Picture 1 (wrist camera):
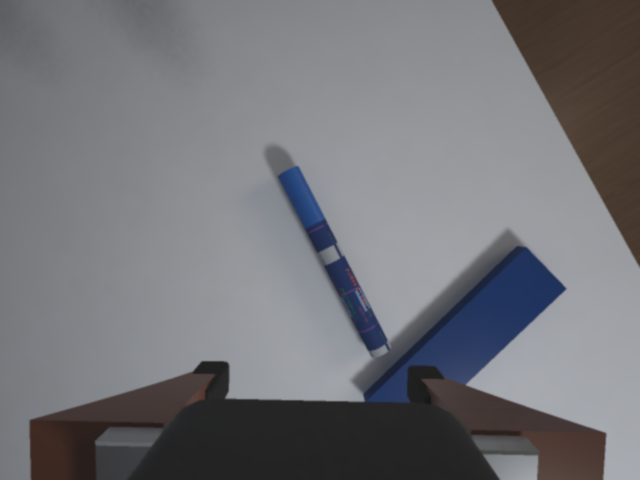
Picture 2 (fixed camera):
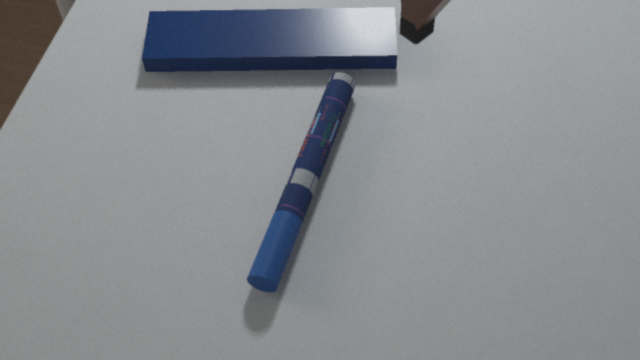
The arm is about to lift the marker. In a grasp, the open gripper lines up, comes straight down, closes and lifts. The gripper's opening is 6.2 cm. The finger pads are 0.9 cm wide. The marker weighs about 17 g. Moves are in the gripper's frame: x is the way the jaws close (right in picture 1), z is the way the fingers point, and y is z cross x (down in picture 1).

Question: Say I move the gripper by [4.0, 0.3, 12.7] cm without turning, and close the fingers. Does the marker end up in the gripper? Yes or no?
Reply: Yes
